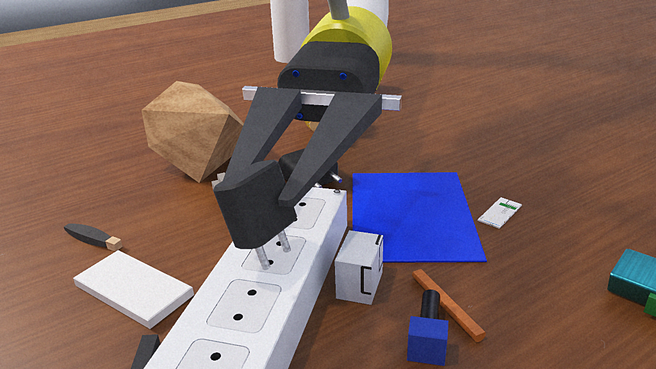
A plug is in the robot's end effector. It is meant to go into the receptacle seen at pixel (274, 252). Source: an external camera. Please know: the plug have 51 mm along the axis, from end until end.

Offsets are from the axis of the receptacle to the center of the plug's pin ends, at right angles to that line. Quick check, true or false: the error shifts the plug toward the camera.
True
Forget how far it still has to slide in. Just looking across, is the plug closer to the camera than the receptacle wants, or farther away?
closer
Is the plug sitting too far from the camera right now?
No
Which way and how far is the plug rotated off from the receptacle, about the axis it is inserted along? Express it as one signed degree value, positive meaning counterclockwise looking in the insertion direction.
-16°
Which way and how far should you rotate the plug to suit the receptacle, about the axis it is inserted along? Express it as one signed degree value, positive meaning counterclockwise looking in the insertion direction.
+16°
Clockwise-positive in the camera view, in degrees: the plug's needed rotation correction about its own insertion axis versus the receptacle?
-16°
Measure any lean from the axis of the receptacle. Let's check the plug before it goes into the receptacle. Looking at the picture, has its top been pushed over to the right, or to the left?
Left
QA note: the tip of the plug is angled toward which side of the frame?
Right
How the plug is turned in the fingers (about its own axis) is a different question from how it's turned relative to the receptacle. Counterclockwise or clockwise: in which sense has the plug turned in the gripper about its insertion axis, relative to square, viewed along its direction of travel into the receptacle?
Clockwise
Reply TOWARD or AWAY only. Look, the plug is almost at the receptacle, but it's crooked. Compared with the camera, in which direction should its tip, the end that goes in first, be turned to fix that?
AWAY
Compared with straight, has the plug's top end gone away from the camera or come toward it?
Away
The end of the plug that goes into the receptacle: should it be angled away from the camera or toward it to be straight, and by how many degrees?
Away from the camera, 15°
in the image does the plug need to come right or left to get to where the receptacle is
left
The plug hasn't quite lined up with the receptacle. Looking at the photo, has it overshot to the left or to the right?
It has overshot to the right.
